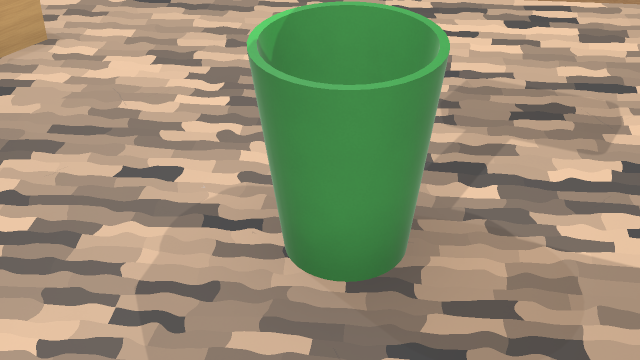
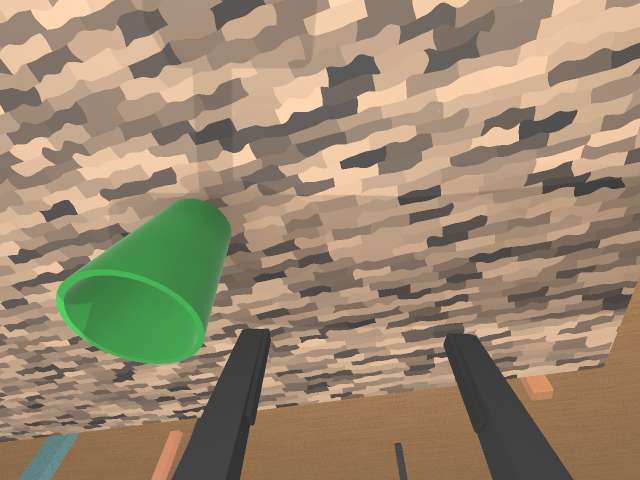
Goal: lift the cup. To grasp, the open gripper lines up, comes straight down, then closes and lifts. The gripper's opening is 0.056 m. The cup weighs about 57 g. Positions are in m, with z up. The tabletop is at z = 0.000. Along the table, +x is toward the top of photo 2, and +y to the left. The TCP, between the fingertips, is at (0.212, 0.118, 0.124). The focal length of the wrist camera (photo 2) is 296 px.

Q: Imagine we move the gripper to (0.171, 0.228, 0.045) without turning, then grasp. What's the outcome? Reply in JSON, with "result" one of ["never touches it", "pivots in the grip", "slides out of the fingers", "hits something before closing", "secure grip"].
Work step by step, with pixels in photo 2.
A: Open fingertips: (125, 267) and (212, 269)
Their height above the table: 0.045 m
Way in: a finger hits the cup at (76, 326).
Answer: {"result": "hits something before closing"}

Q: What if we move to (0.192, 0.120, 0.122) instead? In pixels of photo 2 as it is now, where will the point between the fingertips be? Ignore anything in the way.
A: (346, 365)

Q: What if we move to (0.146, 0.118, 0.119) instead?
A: (346, 416)

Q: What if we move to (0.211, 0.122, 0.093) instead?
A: (342, 274)
